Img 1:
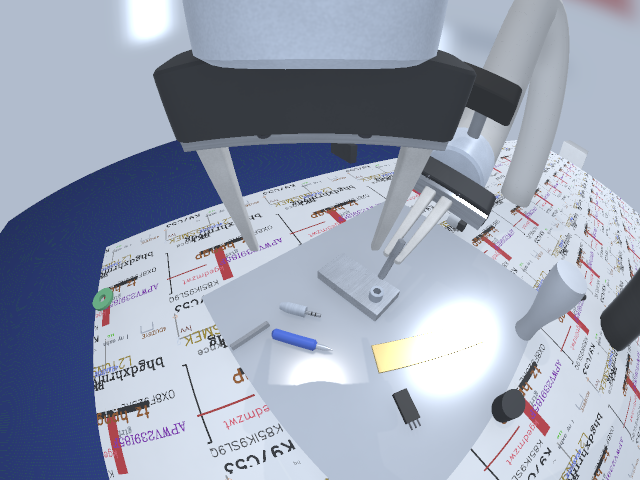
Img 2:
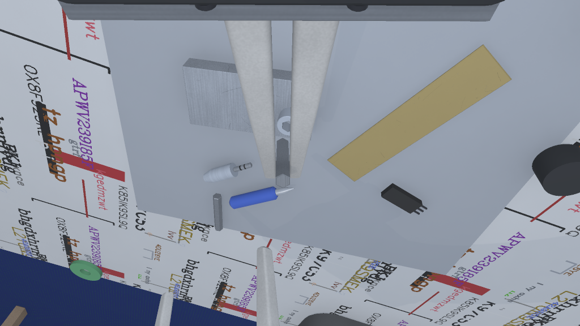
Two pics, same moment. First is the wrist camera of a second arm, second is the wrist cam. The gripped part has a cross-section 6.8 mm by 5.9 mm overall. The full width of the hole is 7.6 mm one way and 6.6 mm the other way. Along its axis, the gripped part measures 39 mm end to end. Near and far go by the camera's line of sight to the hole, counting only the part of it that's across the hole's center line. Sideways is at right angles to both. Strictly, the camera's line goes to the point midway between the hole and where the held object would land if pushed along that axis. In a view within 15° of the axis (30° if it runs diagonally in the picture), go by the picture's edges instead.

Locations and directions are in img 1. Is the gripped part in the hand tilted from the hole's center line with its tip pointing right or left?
left
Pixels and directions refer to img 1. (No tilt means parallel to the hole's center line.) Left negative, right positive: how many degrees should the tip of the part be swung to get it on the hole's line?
13°
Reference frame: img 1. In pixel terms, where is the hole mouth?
[377, 291]
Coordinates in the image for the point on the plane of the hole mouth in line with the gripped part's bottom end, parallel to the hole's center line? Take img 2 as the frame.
[287, 124]
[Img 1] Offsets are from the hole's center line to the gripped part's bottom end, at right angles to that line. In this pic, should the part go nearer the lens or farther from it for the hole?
Nearer
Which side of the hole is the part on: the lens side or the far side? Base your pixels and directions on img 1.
the far side
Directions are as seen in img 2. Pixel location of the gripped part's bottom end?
[282, 143]
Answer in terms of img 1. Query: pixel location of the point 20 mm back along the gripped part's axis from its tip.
[391, 259]
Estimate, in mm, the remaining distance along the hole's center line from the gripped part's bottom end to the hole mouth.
17 mm
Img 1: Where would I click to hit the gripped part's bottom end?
[380, 277]
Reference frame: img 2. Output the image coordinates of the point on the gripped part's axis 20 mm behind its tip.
[282, 160]
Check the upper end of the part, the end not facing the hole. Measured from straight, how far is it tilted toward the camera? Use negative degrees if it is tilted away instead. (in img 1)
-11°
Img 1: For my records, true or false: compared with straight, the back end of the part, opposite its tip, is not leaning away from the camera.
False
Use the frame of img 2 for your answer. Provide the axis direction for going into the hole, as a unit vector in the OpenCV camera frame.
[0.13, -0.64, 0.75]
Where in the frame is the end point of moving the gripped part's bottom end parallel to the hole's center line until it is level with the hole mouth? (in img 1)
[377, 289]
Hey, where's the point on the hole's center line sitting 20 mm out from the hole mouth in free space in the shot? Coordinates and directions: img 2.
[282, 148]
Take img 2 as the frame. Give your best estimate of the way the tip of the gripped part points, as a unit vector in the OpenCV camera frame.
[-0.02, -0.44, 0.90]
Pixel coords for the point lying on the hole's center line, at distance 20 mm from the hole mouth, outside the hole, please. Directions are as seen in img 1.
[381, 276]
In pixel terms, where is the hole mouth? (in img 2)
[288, 126]
